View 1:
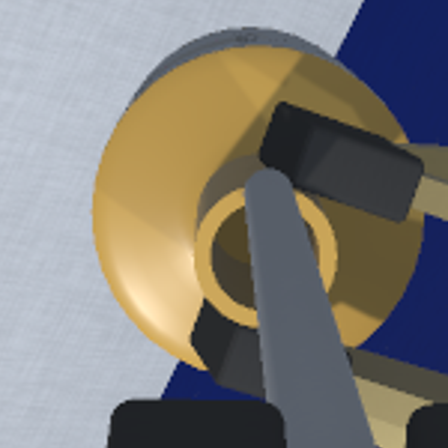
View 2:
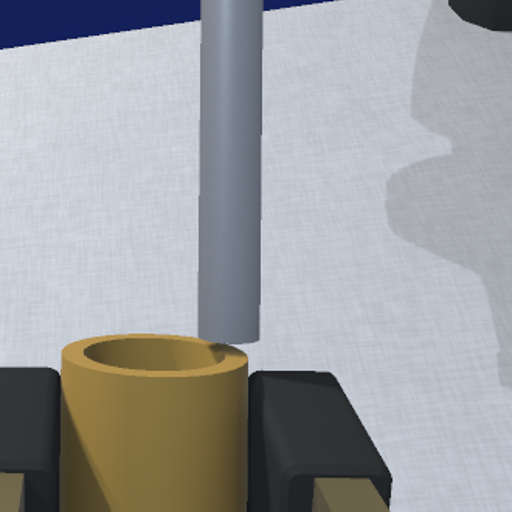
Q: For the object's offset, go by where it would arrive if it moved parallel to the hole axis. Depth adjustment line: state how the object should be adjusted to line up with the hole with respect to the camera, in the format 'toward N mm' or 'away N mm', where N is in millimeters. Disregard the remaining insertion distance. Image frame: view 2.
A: toward 3 mm

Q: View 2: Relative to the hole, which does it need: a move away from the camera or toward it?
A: toward

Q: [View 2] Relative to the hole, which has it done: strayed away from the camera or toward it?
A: away

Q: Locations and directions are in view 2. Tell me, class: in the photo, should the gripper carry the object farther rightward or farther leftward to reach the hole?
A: It should carry it farther leftward.

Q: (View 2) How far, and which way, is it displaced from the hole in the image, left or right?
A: 7 mm right

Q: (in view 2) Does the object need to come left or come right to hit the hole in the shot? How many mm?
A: Left, 7 mm
